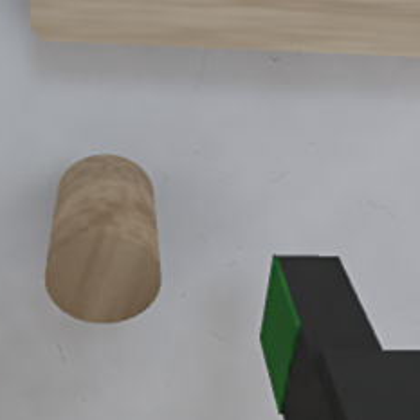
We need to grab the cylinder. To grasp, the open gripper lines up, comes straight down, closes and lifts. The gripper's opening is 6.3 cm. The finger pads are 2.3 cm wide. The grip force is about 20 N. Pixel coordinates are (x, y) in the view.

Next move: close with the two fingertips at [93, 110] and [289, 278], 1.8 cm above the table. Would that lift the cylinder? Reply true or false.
false
